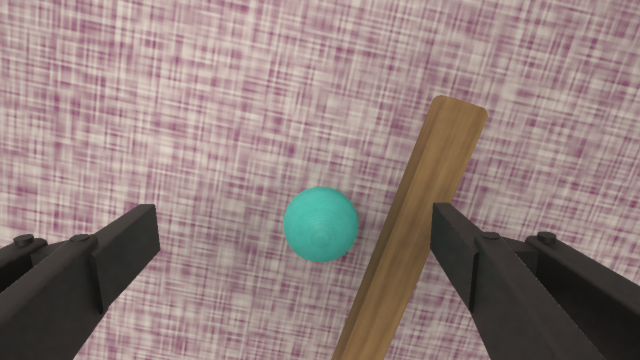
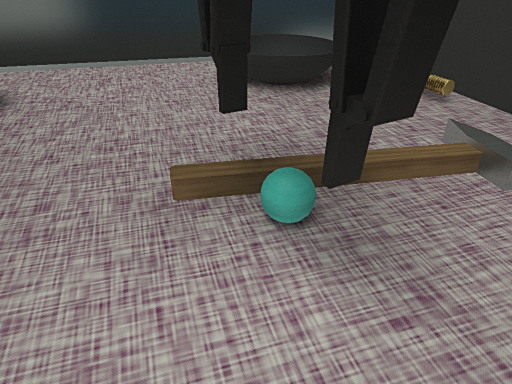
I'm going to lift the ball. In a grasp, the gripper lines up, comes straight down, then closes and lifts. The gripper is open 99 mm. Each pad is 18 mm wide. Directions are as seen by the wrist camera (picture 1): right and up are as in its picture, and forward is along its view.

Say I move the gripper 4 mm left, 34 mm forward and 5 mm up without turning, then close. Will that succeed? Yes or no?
No

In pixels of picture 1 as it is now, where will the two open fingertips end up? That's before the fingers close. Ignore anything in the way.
(179, 207) and (401, 205)

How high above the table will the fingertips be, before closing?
30 mm

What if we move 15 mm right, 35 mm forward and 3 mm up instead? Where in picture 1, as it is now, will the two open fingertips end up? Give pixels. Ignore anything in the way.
(221, 211) and (442, 210)
